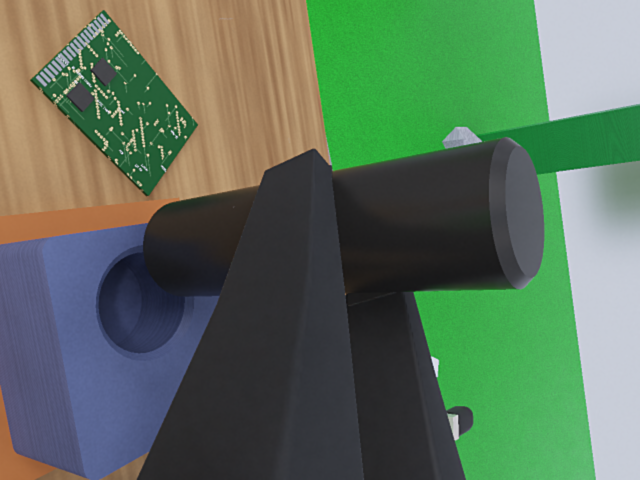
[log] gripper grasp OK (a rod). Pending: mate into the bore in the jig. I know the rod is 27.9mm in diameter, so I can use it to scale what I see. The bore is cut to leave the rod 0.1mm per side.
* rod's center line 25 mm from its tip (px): (240, 242)

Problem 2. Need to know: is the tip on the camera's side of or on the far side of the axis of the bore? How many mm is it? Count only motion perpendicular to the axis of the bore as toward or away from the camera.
10 mm to the far side

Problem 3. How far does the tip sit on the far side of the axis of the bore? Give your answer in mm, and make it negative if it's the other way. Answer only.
10

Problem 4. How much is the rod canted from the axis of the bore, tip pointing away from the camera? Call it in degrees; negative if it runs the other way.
1
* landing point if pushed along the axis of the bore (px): (176, 249)
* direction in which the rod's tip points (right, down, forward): [-0.80, 0.08, 0.60]
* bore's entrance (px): (149, 302)
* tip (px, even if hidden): (180, 249)

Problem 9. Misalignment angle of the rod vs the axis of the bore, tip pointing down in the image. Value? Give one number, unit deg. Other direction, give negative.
0
